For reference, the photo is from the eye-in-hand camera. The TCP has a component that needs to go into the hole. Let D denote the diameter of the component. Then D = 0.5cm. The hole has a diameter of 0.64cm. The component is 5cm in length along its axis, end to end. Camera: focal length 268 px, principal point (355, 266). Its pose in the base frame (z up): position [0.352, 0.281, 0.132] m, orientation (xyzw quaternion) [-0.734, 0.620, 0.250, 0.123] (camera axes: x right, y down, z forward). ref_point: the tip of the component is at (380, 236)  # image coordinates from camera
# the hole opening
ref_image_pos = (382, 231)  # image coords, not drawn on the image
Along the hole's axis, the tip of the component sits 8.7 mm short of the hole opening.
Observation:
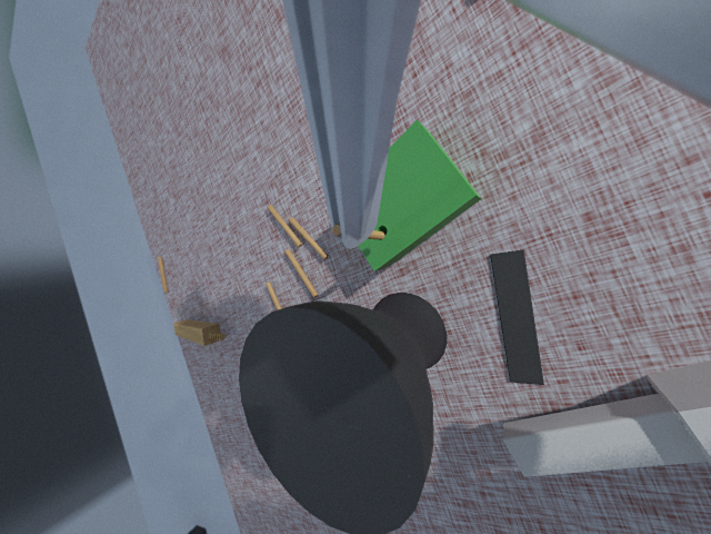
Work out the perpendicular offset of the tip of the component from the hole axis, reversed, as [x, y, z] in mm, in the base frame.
[2.2, 3.7, 0.0]
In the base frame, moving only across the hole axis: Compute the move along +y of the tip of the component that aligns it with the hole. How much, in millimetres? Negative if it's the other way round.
+3.7
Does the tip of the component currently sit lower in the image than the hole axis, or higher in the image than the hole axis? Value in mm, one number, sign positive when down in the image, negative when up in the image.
+2.8
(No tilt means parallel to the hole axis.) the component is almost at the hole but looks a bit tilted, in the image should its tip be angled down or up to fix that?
its tip should be angled up.
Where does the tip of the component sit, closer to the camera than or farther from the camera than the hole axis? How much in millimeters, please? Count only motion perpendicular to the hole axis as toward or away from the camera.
3.2 mm closer
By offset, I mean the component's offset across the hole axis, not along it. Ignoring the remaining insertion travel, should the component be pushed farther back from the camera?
Yes.
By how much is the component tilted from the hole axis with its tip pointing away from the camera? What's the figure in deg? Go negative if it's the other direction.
+4
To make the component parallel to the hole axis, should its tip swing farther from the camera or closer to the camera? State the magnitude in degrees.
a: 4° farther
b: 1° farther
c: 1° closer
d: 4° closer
d
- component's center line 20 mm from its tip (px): (366, 233)
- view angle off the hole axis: 26°
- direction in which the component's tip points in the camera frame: [0.46, -0.05, 0.88]
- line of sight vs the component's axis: 22°
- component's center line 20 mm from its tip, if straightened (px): (364, 237)
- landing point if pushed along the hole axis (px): (387, 235)
